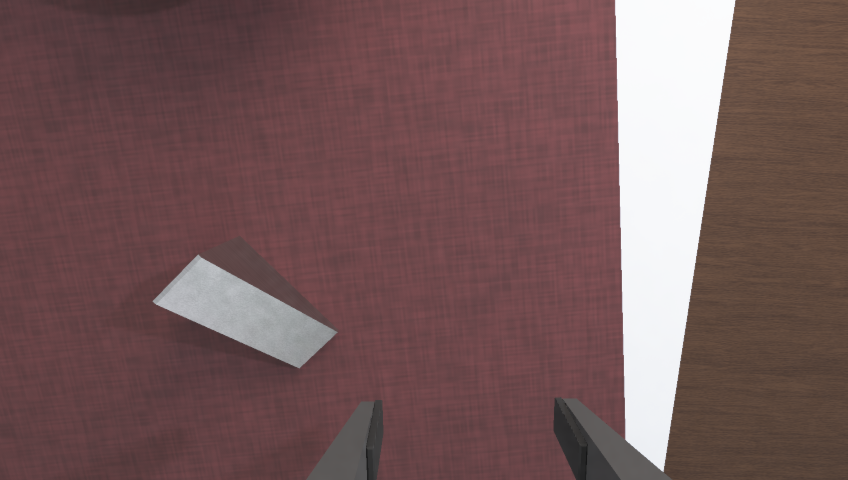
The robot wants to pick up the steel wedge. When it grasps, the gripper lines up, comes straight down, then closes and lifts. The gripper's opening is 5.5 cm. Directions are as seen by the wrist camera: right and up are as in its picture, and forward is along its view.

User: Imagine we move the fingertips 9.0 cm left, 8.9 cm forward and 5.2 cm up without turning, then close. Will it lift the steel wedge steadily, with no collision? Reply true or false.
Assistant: false

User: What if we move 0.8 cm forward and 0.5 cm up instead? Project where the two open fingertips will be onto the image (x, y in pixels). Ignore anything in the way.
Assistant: (385, 391) and (546, 388)

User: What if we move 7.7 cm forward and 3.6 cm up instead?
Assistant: (396, 283) and (510, 281)

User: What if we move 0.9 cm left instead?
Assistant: (354, 416) and (524, 413)
